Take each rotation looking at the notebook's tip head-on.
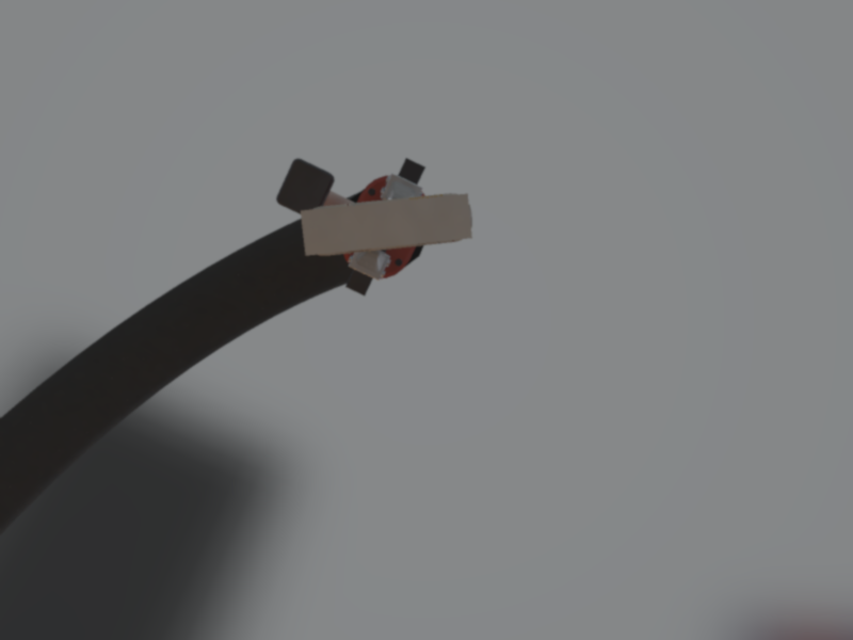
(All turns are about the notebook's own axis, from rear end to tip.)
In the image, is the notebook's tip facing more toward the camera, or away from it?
toward
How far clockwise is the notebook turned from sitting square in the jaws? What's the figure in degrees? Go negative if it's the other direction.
-31
